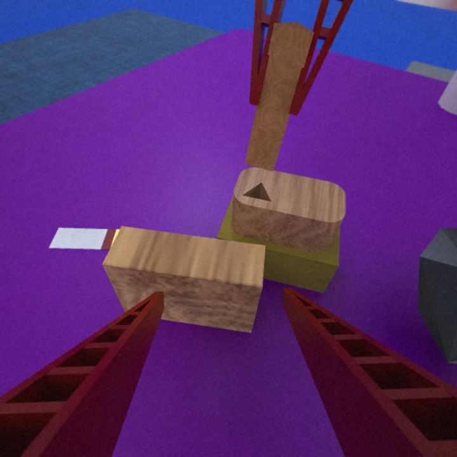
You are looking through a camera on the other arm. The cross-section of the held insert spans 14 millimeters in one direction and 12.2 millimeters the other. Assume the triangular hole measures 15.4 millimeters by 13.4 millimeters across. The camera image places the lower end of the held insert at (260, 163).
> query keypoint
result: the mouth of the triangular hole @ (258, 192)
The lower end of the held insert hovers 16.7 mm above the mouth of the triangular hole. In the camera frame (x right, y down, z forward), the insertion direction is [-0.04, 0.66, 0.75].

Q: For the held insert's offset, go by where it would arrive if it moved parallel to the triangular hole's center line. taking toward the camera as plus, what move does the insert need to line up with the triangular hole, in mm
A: +2.4 mm

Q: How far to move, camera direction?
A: 2.4 mm toward the camera.

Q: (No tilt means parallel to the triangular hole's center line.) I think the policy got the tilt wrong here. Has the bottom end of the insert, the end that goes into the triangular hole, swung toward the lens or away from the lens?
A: toward

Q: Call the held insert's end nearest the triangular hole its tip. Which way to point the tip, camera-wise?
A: Away from the camera.

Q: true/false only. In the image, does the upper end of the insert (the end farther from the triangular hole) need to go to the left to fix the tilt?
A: true

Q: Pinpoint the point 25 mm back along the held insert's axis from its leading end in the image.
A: (273, 113)

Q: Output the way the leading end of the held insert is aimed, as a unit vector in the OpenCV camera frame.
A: [-0.14, 0.70, 0.70]

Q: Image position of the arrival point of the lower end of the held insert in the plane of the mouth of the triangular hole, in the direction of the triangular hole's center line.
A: (256, 189)

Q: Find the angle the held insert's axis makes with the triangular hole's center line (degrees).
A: 7
